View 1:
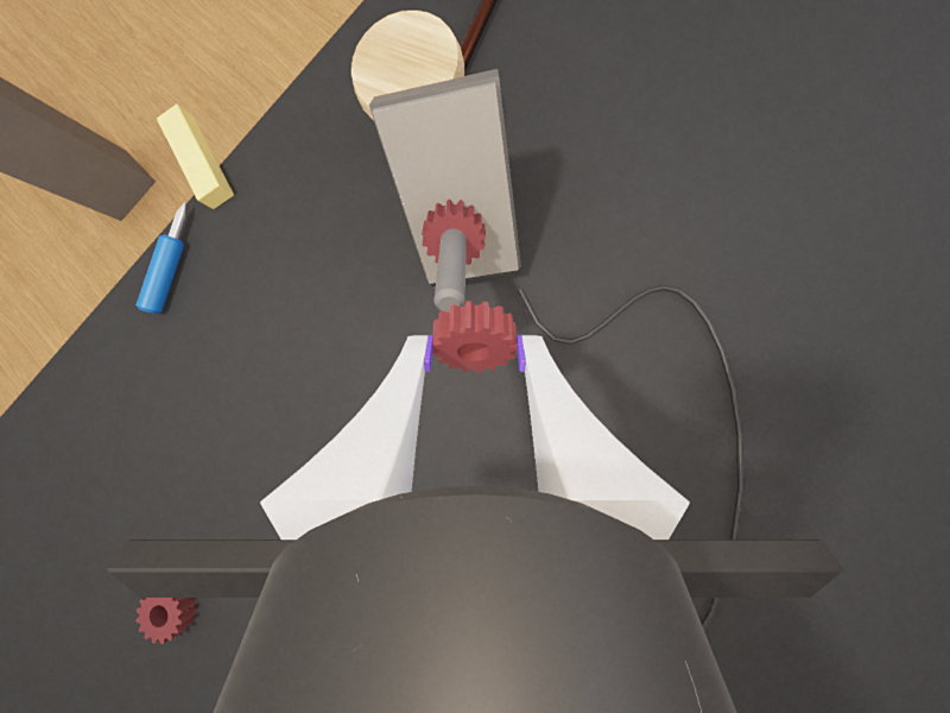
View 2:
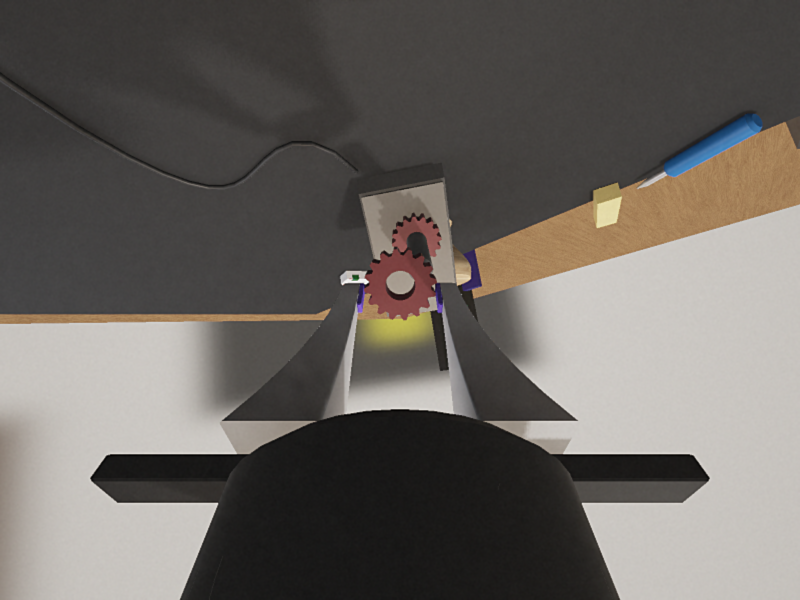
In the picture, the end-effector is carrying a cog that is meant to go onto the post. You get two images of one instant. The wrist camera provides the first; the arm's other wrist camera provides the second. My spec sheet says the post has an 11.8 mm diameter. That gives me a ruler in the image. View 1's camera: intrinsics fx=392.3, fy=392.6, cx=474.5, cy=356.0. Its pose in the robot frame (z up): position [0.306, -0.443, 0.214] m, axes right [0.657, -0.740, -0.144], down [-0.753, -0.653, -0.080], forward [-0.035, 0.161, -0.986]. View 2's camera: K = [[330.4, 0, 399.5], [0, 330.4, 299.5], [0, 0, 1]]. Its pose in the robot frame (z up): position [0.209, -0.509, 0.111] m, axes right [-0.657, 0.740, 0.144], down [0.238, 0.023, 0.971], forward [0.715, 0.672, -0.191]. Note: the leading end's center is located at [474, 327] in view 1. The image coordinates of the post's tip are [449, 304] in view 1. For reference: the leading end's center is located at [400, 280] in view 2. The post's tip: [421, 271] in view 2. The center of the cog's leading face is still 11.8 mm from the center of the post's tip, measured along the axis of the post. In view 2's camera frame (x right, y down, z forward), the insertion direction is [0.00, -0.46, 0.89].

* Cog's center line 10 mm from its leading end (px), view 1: [474, 350]
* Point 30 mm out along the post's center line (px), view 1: [445, 363]
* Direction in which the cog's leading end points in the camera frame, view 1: [0.00, -0.86, 0.51]
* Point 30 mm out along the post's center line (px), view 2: [425, 301]
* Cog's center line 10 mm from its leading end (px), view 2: [400, 285]
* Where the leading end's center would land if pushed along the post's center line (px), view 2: [400, 270]
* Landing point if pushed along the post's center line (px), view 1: [474, 305]

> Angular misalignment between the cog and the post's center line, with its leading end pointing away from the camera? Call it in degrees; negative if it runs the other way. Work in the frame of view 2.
12

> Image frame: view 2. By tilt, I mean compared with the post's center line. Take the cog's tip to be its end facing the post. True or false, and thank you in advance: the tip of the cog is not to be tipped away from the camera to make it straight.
True

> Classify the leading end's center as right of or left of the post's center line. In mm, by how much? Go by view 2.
Left, 9.5 mm

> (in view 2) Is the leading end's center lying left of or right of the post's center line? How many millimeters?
Left, 9.5 mm

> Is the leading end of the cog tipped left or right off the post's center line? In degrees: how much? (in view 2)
Left, 1°

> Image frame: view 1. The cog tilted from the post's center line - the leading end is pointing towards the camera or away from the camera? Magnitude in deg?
Towards, 12°

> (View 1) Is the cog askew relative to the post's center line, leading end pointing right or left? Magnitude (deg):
Left, 1°
